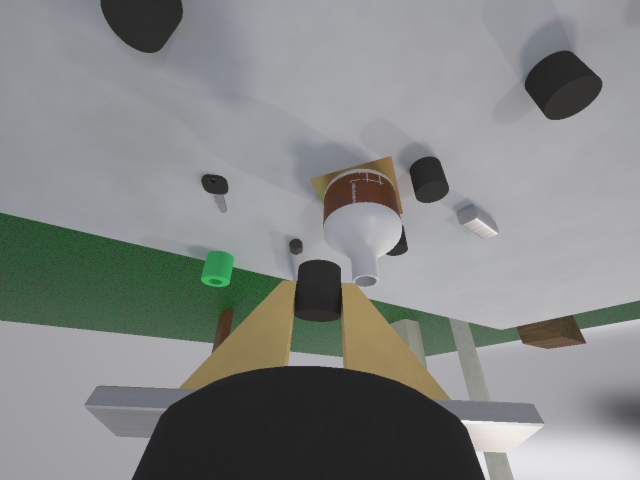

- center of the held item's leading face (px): [319, 268]
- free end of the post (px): [365, 281]
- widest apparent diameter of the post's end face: 27 px
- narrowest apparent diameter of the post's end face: 13 px
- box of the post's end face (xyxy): [352, 275, 379, 287]
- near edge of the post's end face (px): [366, 274]
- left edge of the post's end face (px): [352, 281]
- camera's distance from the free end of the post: 17.2 cm
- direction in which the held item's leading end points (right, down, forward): [0.04, -0.86, 0.51]
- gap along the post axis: 12 mm
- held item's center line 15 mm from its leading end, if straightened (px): [318, 296]
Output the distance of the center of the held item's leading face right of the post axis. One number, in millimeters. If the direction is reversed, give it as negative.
-25
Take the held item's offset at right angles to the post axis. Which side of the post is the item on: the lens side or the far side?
the lens side
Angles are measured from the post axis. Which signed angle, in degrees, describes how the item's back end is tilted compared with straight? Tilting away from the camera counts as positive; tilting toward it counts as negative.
+7°
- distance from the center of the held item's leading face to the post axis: 44 mm
